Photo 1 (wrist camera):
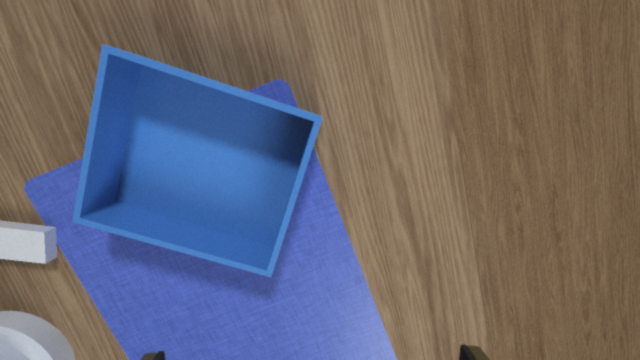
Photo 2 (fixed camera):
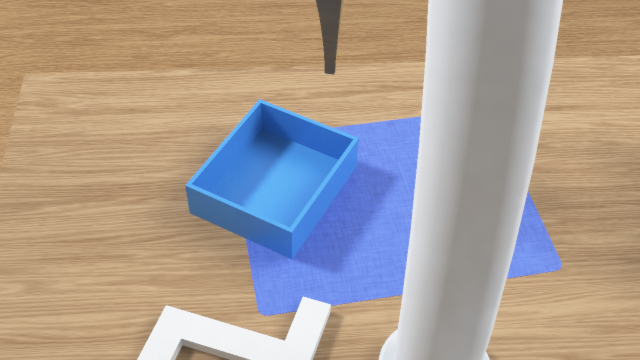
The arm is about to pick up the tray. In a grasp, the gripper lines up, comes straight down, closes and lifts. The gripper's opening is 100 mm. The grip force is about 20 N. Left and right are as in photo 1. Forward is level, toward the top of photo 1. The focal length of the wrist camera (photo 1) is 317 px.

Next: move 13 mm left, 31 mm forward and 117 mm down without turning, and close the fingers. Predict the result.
It's held firmly, and lifts cleanly.

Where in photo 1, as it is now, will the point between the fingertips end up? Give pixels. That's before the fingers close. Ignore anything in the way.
[293, 186]

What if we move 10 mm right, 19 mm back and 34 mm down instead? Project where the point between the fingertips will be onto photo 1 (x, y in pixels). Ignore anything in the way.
[335, 335]
